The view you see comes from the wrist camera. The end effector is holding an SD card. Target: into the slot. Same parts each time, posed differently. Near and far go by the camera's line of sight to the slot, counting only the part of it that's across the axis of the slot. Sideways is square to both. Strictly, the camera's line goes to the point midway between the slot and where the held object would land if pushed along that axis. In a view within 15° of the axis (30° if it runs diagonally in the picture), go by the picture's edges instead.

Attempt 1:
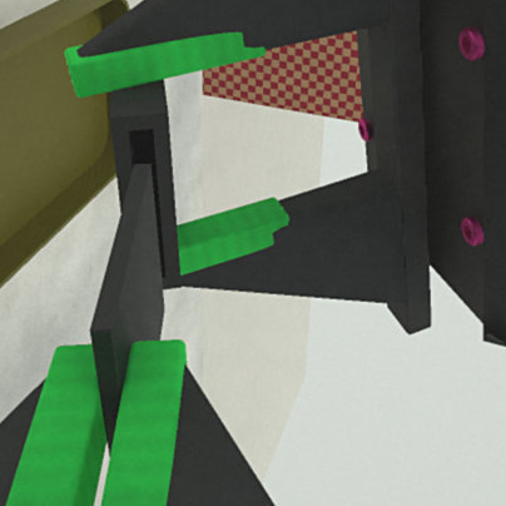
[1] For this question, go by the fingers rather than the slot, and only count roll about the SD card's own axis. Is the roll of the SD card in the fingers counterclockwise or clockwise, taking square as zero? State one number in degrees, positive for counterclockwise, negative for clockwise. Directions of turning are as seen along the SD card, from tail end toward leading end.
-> +0.3
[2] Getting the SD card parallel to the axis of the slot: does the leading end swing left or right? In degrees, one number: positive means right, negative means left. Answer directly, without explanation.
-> -8.1
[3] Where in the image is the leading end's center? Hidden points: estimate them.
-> (150, 239)
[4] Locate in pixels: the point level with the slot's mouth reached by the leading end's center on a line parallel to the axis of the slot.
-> (148, 208)
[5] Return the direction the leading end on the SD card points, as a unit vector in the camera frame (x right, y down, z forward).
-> [-0.12, -0.45, 0.89]
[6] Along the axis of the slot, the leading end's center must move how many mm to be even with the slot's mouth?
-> 8.5 mm

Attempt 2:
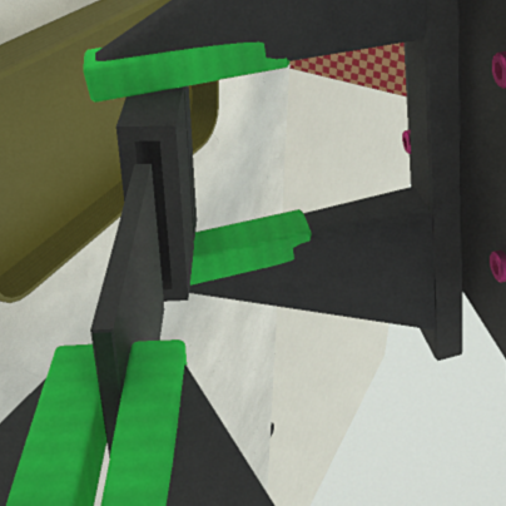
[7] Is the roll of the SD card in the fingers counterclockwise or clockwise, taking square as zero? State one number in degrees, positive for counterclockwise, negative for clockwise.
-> 0.0
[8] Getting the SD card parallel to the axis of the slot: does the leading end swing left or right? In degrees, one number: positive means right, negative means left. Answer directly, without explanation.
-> 0.0
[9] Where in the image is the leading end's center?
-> (150, 239)
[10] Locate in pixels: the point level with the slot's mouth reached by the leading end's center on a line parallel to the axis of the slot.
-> (154, 219)
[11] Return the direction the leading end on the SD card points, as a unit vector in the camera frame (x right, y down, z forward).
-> [-0.12, -0.45, 0.89]
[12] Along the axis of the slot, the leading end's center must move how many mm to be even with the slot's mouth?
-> 5.1 mm

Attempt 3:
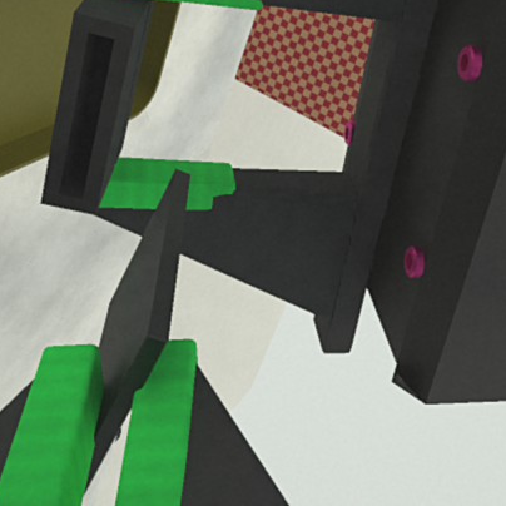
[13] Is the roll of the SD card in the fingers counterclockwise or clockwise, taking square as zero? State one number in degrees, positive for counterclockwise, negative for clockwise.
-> -26.2
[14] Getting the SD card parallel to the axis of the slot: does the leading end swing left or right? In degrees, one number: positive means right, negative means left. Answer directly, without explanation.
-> +2.2
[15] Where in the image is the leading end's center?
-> (148, 239)
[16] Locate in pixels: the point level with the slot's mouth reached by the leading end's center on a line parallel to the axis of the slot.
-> (157, 208)
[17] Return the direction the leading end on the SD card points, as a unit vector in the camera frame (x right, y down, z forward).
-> [-0.12, -0.45, 0.89]
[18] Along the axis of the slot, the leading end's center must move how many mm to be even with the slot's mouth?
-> 8.2 mm

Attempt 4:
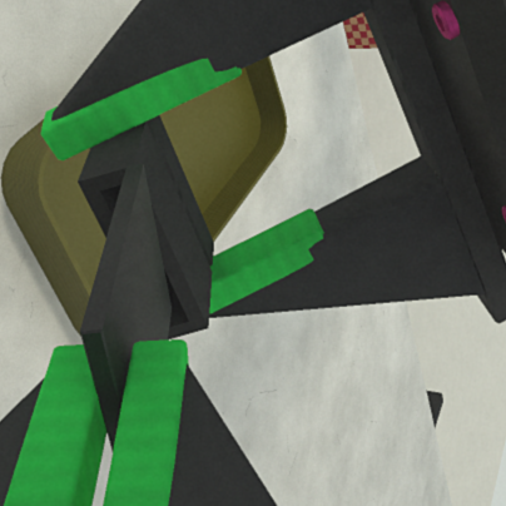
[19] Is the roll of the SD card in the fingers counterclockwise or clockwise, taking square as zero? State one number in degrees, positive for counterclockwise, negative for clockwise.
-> +4.8
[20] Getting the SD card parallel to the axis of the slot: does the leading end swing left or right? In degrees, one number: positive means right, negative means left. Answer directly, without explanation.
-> 0.0
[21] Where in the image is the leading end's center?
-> (150, 239)
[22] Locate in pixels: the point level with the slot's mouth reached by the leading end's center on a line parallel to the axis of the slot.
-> (152, 230)
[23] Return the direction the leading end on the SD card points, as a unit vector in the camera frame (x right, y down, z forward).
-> [-0.12, -0.45, 0.89]
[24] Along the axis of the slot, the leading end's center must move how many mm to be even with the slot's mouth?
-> 2.2 mm

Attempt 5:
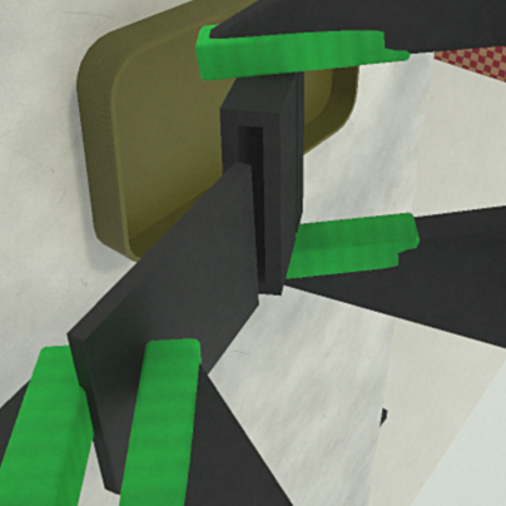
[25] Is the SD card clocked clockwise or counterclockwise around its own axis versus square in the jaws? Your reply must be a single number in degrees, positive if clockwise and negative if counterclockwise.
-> -1.8
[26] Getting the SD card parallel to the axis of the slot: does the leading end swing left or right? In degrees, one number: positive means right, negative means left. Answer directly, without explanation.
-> -15.4
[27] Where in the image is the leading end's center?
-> (249, 236)
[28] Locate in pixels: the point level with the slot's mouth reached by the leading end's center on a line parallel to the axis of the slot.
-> (254, 222)
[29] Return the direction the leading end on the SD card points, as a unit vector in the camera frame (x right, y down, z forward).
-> [0.39, -0.48, 0.79]
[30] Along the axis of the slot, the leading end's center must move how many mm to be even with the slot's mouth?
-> 3.2 mm

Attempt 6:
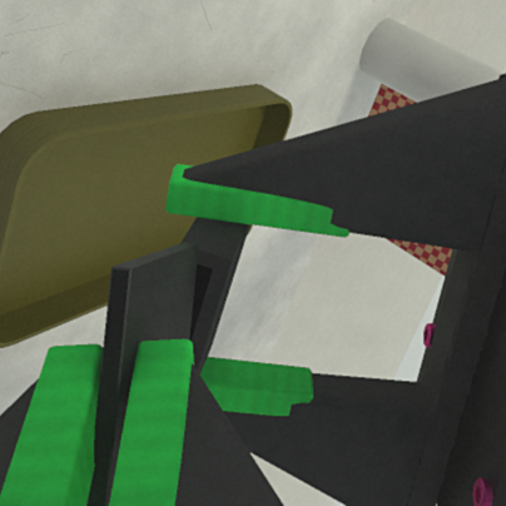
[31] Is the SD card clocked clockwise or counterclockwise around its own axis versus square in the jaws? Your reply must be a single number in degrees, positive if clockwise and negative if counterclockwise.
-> +6.5
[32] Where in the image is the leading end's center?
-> (183, 328)
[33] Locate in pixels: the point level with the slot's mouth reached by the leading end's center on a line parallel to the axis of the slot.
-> (193, 307)
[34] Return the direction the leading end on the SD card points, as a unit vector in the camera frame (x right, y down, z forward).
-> [0.01, 0.07, 1.00]
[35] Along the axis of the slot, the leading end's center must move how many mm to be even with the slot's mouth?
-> 6.0 mm

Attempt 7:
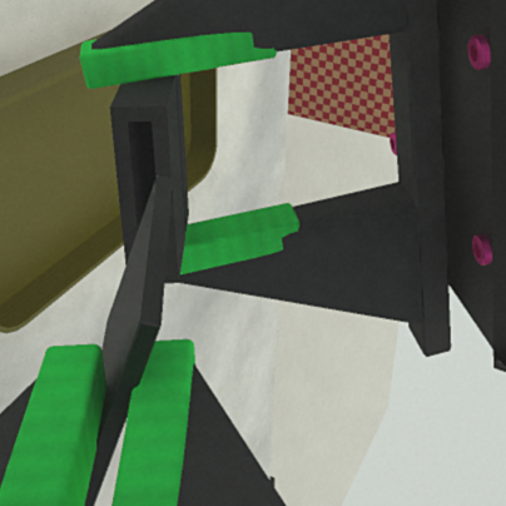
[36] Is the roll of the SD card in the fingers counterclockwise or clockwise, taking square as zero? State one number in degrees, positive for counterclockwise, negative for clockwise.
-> -20.5
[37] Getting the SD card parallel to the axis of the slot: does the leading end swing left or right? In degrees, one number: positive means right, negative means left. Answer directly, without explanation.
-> +3.0
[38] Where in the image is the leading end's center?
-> (139, 251)
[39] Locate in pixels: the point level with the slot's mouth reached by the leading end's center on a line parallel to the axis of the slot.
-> (148, 214)
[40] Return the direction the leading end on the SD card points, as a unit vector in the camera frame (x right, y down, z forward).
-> [-0.18, -0.39, 0.91]
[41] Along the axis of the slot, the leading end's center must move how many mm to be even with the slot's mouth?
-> 10.3 mm

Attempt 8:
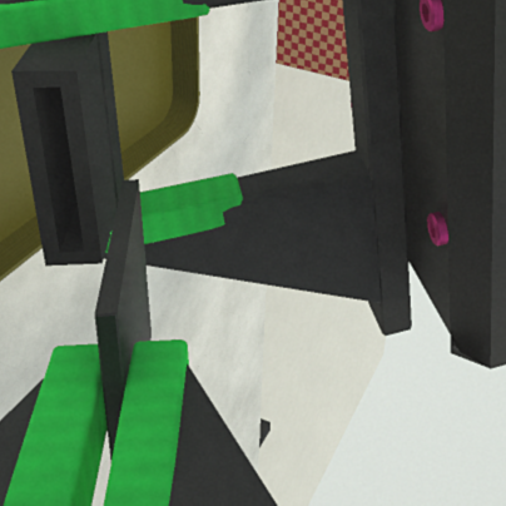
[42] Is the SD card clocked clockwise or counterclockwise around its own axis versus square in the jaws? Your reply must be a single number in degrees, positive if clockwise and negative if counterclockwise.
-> -0.2
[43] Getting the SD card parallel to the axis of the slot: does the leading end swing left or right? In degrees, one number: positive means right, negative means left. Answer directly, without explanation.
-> +1.4
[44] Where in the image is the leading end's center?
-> (137, 258)
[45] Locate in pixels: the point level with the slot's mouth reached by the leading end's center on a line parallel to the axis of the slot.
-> (140, 245)
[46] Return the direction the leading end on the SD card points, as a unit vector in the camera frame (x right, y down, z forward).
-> [-0.19, -0.34, 0.92]
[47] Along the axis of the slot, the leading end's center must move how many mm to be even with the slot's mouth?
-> 3.2 mm
